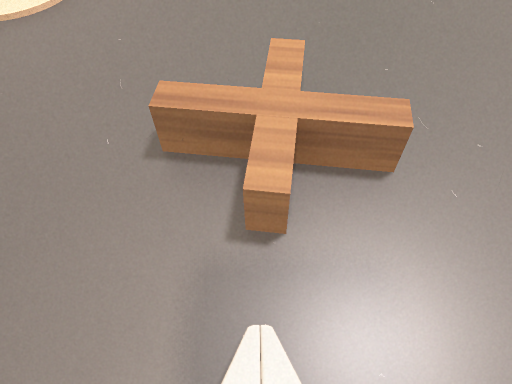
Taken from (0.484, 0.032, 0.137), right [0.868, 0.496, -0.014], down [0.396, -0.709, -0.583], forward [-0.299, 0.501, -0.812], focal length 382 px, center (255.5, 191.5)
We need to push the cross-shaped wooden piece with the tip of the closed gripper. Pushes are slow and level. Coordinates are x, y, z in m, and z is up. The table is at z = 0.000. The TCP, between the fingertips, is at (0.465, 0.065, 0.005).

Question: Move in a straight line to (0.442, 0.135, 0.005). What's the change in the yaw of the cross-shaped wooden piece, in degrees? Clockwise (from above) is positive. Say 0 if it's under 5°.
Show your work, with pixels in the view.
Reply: The push goes from (259, 329) to (291, 164).
In the view, it goes mostly up.
The center of mass is at (277, 126). Projected to the push's height, it's at (277, 140).
The push's line passes right of the center of mass.
Pushing up, right of the center of mass, turns it counterclockwise.
Answer: -10
